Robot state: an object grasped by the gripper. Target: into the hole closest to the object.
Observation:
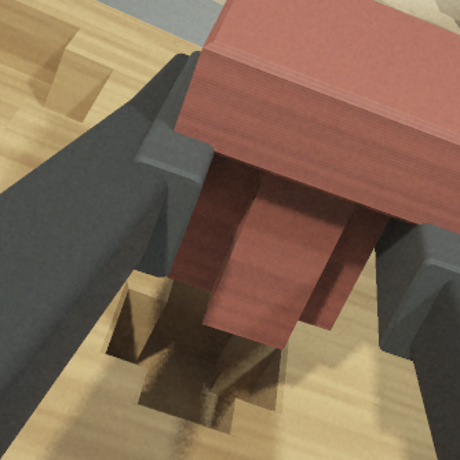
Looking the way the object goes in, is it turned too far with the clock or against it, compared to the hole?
With it

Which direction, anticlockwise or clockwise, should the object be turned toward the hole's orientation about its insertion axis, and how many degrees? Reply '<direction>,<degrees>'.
anticlockwise,2

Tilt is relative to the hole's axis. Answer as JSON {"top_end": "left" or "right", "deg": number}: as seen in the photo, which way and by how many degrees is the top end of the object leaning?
{"top_end": "left", "deg": 5}

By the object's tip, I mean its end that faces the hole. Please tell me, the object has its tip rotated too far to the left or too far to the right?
Too far to the right.

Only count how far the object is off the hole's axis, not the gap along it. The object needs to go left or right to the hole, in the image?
Left

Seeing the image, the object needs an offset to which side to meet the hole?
The left

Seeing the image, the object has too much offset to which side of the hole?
The right
